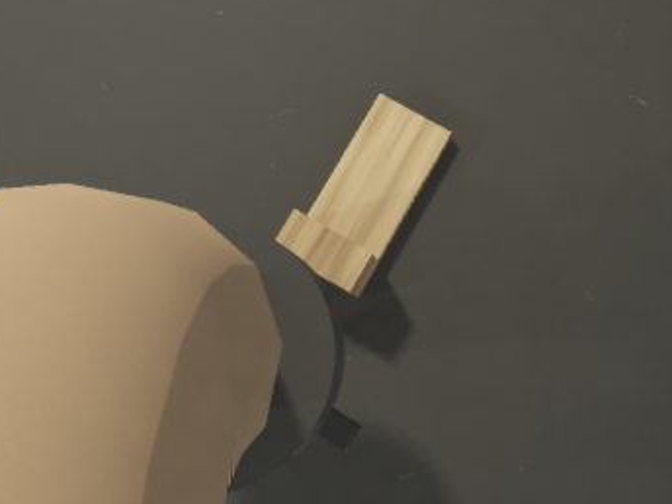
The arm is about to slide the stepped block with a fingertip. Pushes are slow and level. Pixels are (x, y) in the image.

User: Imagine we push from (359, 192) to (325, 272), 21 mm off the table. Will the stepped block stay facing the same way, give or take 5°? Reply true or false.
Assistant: true
